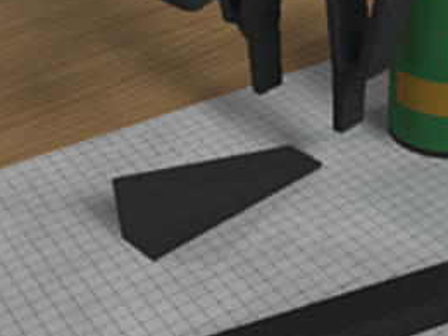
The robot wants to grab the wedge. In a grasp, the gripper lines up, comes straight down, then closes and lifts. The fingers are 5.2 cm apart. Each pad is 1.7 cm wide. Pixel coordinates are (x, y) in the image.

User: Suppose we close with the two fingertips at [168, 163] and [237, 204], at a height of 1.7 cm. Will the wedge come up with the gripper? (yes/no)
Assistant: yes
